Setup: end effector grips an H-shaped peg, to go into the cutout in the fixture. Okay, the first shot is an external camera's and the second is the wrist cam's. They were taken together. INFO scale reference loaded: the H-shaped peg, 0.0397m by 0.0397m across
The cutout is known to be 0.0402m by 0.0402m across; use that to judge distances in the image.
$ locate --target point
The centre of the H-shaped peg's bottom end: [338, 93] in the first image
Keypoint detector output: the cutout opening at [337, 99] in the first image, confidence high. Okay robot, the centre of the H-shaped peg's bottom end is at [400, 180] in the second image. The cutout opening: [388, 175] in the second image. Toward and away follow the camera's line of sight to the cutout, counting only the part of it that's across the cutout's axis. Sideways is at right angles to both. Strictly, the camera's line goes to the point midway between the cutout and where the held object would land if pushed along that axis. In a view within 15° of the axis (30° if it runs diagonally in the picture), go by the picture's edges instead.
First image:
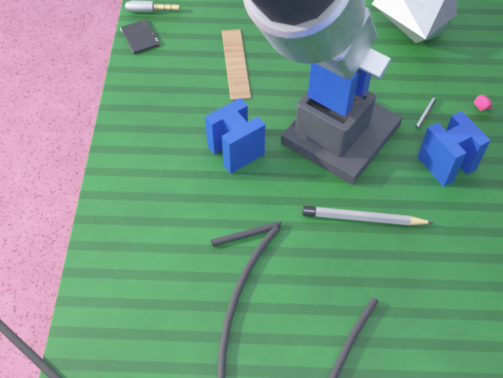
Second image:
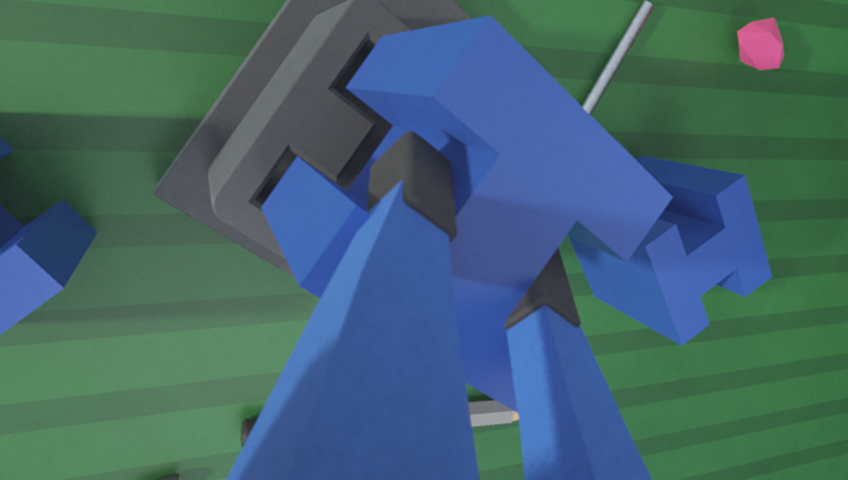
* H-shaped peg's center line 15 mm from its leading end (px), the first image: [339, 81]
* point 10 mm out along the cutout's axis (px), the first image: [338, 92]
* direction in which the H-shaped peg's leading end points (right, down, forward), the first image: [0.00, 0.57, 0.82]
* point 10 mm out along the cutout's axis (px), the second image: [403, 183]
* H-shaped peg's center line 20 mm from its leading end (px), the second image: [437, 200]
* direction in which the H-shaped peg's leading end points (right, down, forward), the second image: [-0.35, -0.25, 0.90]
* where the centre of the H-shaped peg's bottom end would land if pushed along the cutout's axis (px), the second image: [388, 174]
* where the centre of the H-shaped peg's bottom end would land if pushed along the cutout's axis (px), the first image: [337, 99]

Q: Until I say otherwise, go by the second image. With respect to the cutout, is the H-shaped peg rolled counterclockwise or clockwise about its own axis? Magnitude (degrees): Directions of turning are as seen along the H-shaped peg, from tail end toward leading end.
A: 0.0 deg
